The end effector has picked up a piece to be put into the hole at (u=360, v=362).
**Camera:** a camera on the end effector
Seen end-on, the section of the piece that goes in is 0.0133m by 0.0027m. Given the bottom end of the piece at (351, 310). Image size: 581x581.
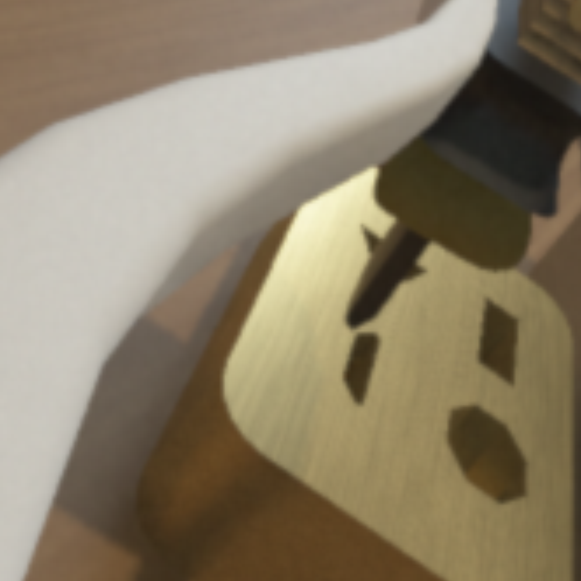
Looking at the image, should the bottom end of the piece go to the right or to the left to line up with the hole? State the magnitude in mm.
5.4 mm right

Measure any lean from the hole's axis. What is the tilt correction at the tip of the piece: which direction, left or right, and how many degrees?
Left, 2.7°

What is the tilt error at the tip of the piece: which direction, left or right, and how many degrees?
Right, 2.7°

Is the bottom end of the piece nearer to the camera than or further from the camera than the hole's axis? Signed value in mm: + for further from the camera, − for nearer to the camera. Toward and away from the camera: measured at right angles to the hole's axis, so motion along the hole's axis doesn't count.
-19.0

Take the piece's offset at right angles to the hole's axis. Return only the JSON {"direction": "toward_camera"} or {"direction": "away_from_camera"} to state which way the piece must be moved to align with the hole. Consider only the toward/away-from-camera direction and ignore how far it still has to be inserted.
{"direction": "away_from_camera"}

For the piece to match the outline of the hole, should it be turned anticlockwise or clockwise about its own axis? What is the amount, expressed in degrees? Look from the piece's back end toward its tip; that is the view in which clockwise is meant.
2.2 deg clockwise

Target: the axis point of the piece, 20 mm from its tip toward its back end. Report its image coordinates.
(437, 193)

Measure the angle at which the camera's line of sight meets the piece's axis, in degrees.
54.8

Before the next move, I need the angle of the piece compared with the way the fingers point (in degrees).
90.2

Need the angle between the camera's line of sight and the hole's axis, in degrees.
54.1

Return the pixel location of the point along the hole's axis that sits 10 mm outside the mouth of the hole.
(400, 314)

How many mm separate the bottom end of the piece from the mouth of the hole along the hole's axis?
18.0 mm

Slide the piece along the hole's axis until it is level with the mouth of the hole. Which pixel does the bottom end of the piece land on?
(272, 409)

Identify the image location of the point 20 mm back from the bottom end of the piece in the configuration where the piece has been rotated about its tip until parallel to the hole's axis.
(443, 197)
